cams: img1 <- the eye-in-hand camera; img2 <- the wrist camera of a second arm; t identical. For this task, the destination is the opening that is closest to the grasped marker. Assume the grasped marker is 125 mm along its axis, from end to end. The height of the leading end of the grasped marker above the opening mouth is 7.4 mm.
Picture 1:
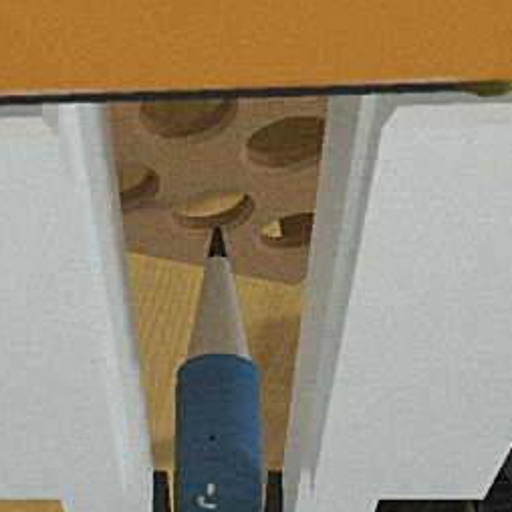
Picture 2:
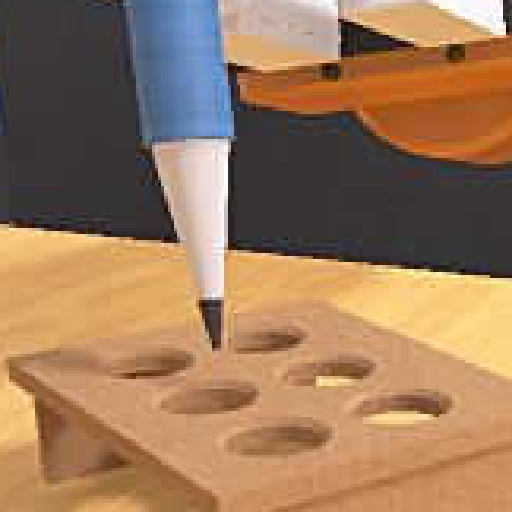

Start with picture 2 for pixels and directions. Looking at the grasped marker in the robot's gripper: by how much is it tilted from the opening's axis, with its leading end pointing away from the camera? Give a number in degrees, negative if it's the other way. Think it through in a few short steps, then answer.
If it were straight, the grasped marker would be seen about 73° from end-on
It's seen about 88° from end-on
Its back end leans 88 - 73 = 15° away from the camera, so its leading end points toward the camera
Final answer: -15
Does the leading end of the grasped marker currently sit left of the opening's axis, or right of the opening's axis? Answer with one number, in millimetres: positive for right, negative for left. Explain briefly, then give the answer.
Leading end at (216, 349), opening at (205, 396)
Gap along the axis ≈ 7.4 mm
Pushed straight in, it lands at (220, 386)
Its miss has a component of 15.8 px right
Scale that way ≈ 5.38 px/mm
Offset = 15.8 / 5.38 = 2.9 mm
Final answer: 2.9
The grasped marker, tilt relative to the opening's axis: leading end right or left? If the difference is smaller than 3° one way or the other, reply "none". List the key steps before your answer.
Leading end at (216, 349)
50 mm back along its center line: (181, 77)
If it were straight, that would be at (193, 76)
The difference has a component of 11.8 px left
At about 5.68 px/mm, that's 11.8 / 5.68 = 2.1 mm
Its back end leans asin(2.1 / 50) = 2° that way, so its leading end points right
Final answer: none
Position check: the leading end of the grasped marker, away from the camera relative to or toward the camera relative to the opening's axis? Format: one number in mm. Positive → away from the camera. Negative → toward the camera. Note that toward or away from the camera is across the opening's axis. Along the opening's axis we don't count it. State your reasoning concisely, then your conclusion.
Picture 2: leading end at (216, 349), opening at (205, 396)
Picture 1: leading end at (217, 229), opening at (210, 214)
Let g be the gap along the axis, d the offset away from picture 2's camera, and s the offset to the right in picture 2
s ≈ 2.9 mm
In picture 2 it looks 8.7 mm out along the axis: 0.94 g + 0.33 d = 8.7
In picture 1 it looks 3.4 mm out along the axis: 0.87 g - 0.46 d - 0.18 s = 3.4
Solving: g = 7.4 mm, d = 5.4 mm
Final answer: 5.4
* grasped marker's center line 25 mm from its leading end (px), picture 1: (217, 323)
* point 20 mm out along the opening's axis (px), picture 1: (225, 295)
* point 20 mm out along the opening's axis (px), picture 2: (195, 292)
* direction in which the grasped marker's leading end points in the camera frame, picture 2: [0.10, 0.98, 0.16]
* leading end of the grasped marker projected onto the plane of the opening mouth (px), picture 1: (212, 199)
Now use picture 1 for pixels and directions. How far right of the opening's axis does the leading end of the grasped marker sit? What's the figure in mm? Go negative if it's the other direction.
0.8
